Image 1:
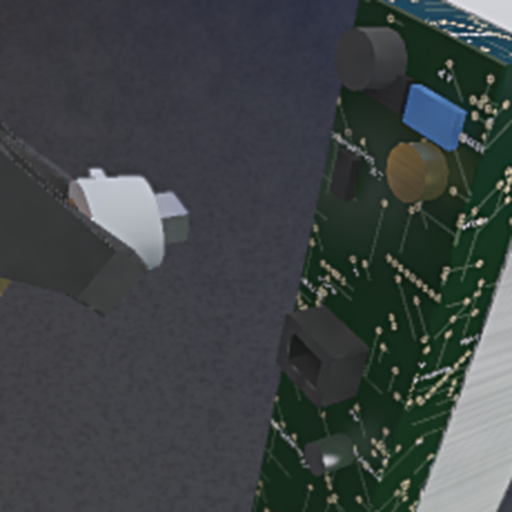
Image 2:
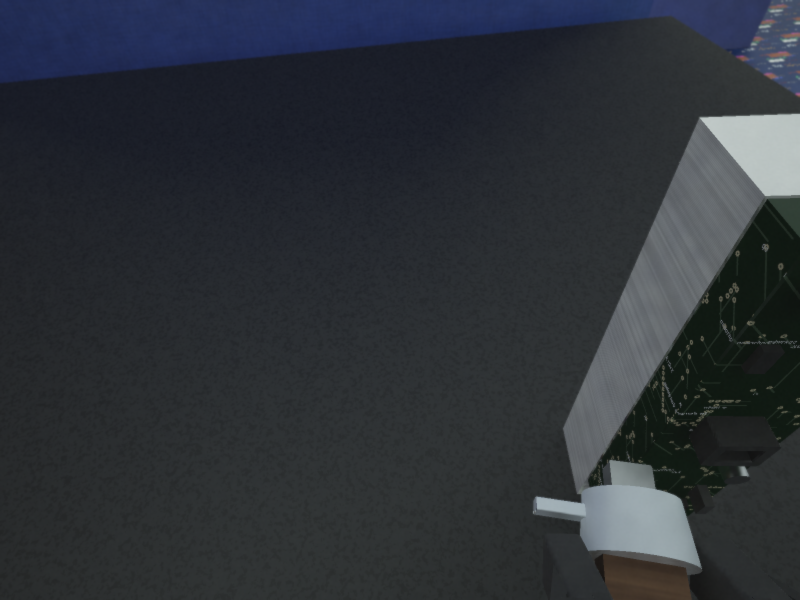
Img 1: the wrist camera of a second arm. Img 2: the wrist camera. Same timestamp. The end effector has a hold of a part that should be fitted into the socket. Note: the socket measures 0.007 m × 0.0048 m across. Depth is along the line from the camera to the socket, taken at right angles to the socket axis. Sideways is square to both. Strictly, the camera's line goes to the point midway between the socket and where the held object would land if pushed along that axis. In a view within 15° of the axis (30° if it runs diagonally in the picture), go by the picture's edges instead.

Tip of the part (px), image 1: (180, 215)
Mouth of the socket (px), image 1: (302, 360)
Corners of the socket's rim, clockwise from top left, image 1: (291, 332), (320, 361), (314, 388), (286, 359)
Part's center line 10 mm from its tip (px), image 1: (115, 226)
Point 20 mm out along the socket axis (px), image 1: (175, 395)
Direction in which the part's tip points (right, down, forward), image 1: [0.90, -0.19, 0.39]
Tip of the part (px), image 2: (626, 466)
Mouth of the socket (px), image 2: (739, 456)
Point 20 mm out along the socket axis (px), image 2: (794, 573)
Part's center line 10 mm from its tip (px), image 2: (634, 528)
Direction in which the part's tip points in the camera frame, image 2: [0.17, -0.79, 0.60]
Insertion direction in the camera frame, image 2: [0.04, -0.74, 0.67]
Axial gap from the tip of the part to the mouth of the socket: 6 mm
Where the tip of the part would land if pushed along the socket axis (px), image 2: (616, 432)
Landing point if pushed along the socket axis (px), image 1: (217, 209)
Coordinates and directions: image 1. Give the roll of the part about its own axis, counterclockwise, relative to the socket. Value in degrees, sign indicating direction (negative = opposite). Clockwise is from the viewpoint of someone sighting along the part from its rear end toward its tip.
1
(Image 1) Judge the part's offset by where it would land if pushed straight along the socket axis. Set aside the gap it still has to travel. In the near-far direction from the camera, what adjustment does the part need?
Move it nearer the camera.
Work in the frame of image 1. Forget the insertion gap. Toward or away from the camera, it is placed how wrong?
Too far away from the camera
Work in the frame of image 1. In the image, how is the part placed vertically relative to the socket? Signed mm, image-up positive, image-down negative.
+24 mm
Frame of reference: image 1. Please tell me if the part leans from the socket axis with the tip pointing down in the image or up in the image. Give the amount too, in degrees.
Down, 1°
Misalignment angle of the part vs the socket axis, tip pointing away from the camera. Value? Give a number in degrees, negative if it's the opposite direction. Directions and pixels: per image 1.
-9
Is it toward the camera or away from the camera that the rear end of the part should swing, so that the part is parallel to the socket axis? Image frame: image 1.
Toward
